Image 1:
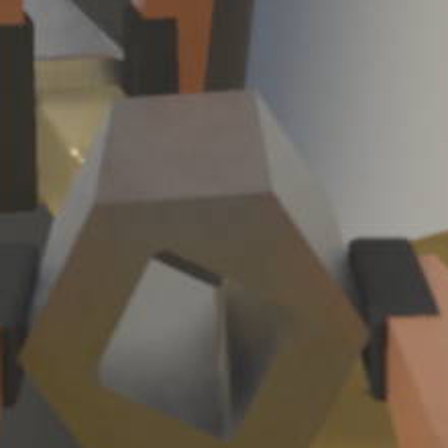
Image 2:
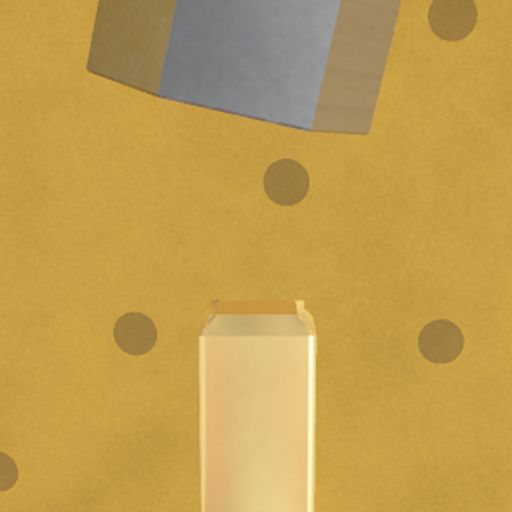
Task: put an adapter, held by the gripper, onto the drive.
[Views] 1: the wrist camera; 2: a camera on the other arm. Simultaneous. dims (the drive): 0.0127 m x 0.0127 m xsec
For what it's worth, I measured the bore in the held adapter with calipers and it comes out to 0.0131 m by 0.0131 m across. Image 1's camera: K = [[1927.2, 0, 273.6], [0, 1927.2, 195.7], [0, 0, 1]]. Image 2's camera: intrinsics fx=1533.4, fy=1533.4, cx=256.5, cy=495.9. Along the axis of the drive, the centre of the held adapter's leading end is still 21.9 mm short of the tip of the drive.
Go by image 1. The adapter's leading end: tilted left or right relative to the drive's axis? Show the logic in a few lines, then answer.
Leading end at (192, 212)
30 mm back along its center line: (193, 293)
If it were straight, that would be at (265, 295)
The difference has a component of 69.8 px left
At about 10.57 px/mm, that's 69.8 / 10.57 = 6.6 mm
Its tail end leans asin(6.6 / 30) = 13° that way, so its leading end points right
Answer: Right
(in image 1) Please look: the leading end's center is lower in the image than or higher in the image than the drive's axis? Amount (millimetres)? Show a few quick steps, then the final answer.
Leading end at (192, 212), drive at (127, 201)
Gap along the axis ≈ 21.9 mm
Pushed straight on, it lands at (151, 164)
Its miss has a component of 35.6 px toward the top of the picture
Scale that way ≈ 8.23 px/mm
Offset = 35.6 / 8.23 = 4.3 mm
Answer: 4.3 mm higher
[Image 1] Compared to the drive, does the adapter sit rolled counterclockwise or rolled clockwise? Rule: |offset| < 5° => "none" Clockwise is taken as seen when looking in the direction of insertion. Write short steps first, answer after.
Across its leading end, its midline runs from (82, 160) to (300, 262)
Matched to the drive, that would run from (71, 213) to (313, 210)
So it's rolled about 27° clockwise
Answer: Clockwise
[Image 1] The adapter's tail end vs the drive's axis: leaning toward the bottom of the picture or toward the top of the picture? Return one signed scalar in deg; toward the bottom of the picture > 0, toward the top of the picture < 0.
-1
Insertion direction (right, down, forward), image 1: [-0.26, -0.25, 0.93]
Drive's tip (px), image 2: (257, 307)
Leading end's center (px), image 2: (228, 104)
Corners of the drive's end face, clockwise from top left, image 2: (210, 299), (303, 299), (306, 316), (207, 316)
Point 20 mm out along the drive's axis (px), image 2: (257, 120)
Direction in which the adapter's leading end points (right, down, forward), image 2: [-0.22, 0.93, 0.30]
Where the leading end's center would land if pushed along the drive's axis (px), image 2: (229, 314)
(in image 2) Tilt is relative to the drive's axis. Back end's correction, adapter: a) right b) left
b
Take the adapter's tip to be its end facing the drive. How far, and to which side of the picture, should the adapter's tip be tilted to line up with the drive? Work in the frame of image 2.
13° to the right
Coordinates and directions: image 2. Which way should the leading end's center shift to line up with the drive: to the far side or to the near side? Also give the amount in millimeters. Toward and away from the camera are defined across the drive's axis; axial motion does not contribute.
4.3 mm to the far side
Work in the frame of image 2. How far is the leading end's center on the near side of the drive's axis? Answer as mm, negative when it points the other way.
+4.3
